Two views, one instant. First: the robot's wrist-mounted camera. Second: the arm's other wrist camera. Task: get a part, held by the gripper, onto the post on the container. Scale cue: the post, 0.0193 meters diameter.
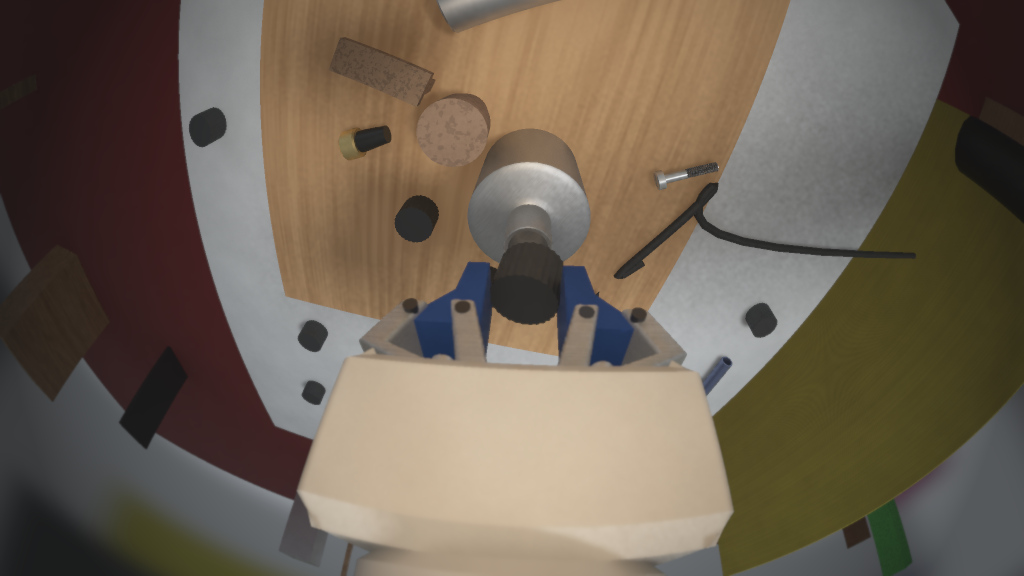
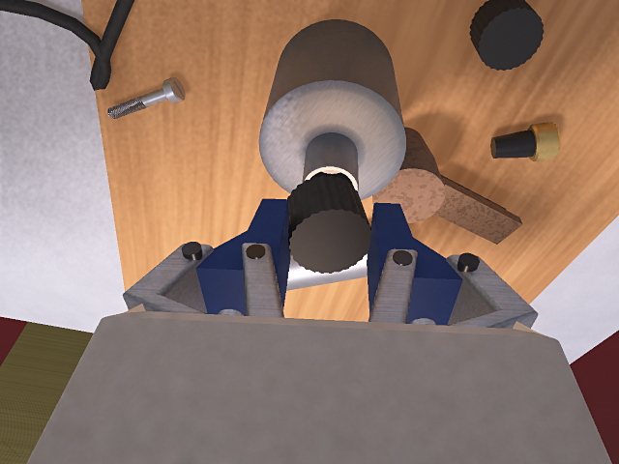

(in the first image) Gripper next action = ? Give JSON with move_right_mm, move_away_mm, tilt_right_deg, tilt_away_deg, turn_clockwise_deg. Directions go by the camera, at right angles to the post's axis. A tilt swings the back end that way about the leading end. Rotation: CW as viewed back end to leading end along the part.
{"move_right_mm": -2.0, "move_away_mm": -1.4, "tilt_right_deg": 10, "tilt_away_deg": -6, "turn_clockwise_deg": 0}

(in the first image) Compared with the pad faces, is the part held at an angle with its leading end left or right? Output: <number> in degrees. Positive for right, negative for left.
10
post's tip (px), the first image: (528, 248)
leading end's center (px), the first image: (532, 268)
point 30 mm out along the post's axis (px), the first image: (526, 298)
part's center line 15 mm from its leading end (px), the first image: (524, 296)
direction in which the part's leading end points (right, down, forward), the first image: [0.23, -0.69, 0.69]
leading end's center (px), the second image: (322, 208)
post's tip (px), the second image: (330, 189)
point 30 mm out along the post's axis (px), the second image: (327, 254)
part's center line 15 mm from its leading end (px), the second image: (330, 238)
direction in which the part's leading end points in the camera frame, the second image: [-0.12, -0.62, 0.77]
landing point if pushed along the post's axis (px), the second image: (324, 185)
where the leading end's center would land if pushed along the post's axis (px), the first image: (533, 251)
